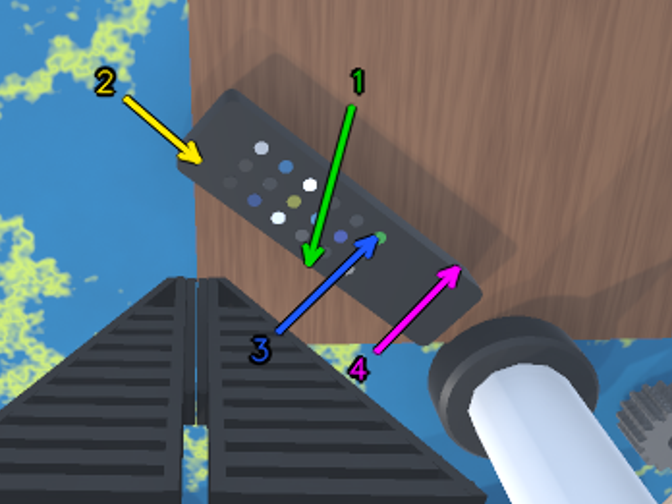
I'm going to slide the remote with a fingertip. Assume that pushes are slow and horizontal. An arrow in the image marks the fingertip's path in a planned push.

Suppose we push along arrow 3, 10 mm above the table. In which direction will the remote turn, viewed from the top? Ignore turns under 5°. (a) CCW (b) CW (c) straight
a
